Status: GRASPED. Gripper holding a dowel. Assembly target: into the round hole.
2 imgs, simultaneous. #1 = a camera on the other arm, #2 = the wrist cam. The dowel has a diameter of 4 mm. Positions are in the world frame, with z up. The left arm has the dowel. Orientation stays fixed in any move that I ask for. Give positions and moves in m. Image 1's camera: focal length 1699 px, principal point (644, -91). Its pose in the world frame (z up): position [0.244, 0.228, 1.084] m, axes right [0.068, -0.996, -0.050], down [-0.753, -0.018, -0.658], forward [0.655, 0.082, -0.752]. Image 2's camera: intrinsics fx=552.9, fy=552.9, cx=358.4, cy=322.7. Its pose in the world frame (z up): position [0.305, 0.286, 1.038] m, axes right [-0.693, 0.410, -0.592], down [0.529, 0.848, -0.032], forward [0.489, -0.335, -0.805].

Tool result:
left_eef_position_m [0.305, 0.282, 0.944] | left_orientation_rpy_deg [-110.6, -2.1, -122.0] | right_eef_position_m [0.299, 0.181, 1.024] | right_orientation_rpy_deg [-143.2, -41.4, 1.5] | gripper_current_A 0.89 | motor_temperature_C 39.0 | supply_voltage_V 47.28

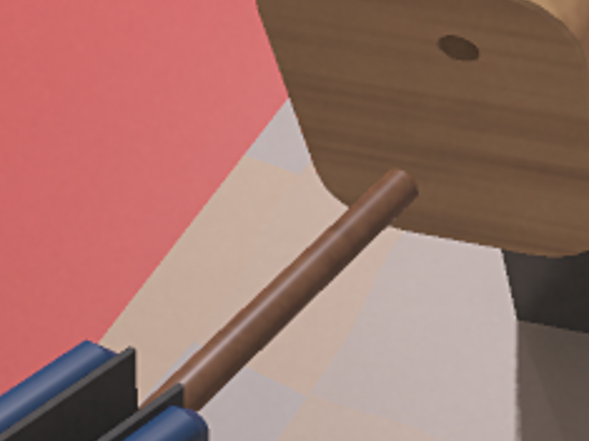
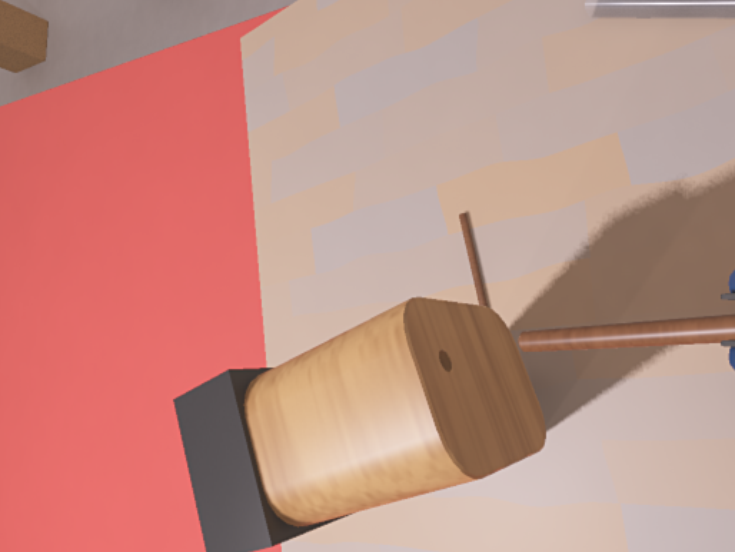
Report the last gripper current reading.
0.89 A

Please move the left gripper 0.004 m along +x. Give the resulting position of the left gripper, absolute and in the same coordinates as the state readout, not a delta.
[0.309, 0.282, 0.944]
